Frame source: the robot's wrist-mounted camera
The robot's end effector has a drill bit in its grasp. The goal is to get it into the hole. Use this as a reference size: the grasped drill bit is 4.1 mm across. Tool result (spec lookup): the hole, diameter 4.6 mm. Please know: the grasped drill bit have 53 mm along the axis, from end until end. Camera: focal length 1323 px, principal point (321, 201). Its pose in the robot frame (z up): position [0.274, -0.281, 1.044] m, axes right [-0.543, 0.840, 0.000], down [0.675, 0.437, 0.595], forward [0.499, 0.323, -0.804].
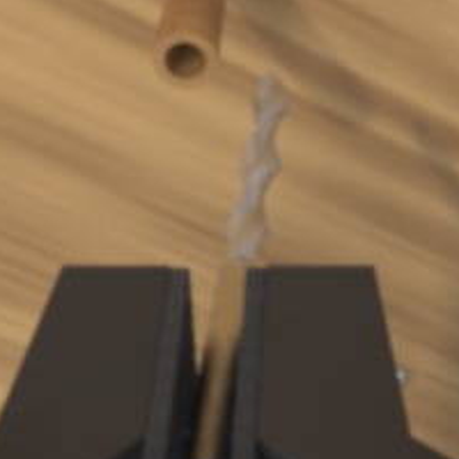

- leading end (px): (275, 86)
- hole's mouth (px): (185, 61)
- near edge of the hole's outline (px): (186, 42)
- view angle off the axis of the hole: 31 deg
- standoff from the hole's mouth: 0 mm
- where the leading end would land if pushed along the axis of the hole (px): (275, 84)
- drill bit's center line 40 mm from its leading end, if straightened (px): (262, 335)
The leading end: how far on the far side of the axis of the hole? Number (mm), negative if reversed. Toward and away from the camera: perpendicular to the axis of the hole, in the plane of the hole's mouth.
2
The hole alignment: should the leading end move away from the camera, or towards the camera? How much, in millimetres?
towards, 2 mm
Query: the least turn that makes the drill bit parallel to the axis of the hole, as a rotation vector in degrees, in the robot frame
[-2, -6, 0]
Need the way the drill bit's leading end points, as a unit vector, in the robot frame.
[-0.10, 0.03, -0.99]
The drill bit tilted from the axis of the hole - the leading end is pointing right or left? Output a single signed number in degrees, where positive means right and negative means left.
4
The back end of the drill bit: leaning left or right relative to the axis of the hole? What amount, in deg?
left, 4 deg
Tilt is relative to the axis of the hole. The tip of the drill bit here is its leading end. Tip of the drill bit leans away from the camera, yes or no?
No
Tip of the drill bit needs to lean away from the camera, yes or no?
Yes
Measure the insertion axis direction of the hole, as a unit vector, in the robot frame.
[0.00, 0.00, -1.00]
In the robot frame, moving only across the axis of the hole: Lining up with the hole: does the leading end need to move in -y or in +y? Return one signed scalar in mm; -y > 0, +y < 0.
10
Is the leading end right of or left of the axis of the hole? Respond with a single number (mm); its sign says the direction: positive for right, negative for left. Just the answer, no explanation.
10
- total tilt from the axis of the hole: 6 deg
